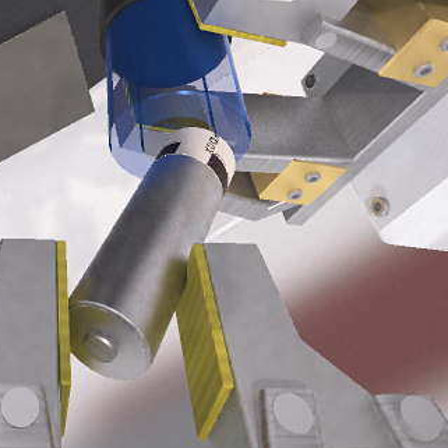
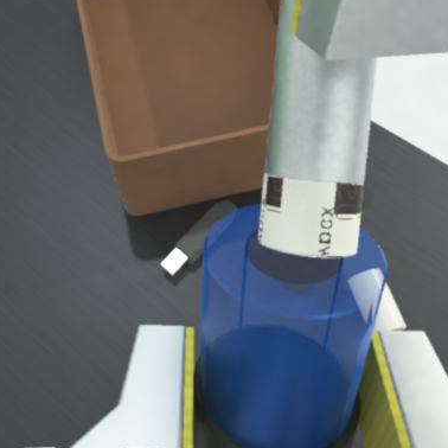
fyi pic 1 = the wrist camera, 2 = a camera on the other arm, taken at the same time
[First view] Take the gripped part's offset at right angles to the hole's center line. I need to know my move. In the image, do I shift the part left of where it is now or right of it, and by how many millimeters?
Left of it, 3.5 mm

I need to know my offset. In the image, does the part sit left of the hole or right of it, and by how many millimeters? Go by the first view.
Right of it, 3.5 mm

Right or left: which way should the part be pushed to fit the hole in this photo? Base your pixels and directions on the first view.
It should be pushed to the left.

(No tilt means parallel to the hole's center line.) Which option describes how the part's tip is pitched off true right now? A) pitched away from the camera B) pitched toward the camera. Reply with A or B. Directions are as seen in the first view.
A

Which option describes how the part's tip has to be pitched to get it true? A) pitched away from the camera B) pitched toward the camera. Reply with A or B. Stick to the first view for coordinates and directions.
B

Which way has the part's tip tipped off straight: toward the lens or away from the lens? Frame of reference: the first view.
Away from the lens, by 19.2°.

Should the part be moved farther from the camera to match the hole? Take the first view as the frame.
No

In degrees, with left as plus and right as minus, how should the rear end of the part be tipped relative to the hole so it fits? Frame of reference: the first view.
-20.5°

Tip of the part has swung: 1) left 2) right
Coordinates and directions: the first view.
2

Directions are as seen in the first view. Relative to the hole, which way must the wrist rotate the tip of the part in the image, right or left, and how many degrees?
Left, 20.5 degrees
